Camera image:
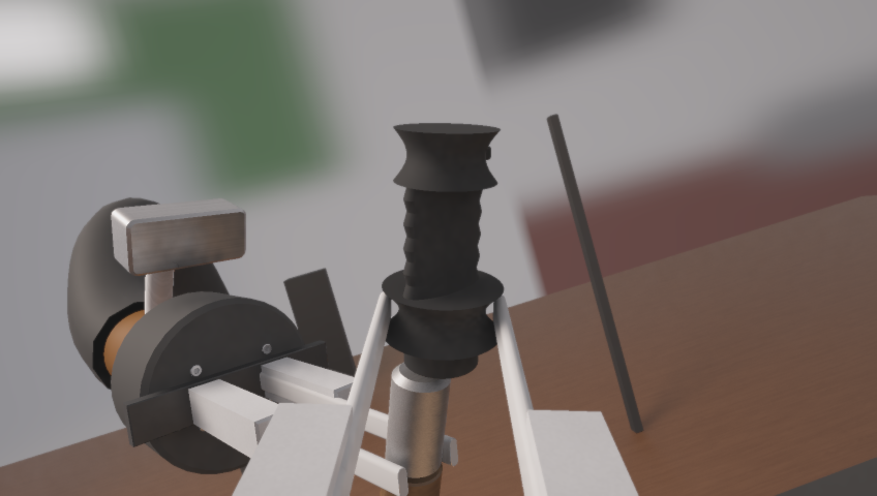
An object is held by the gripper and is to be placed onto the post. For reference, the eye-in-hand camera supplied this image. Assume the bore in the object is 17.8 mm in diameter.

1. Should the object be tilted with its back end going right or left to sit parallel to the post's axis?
Right
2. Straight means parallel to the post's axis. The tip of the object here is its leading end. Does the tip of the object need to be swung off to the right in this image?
No.
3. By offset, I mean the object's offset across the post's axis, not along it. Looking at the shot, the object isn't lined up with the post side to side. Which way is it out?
Right
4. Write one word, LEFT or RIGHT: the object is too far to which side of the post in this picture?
RIGHT
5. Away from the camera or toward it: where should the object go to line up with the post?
Toward it
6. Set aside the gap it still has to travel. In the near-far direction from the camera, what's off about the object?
It's too far from the camera.
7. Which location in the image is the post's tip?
[421, 370]
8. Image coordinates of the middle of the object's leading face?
[440, 359]
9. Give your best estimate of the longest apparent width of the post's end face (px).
46 px
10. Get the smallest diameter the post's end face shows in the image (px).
23 px
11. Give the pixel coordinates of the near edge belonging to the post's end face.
[420, 382]
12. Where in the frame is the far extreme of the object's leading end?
[442, 342]
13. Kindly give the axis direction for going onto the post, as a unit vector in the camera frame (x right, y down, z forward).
[-0.10, 0.95, 0.30]
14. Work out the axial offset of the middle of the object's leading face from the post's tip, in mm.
3 mm
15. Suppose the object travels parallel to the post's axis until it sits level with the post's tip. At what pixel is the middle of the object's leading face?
[439, 368]
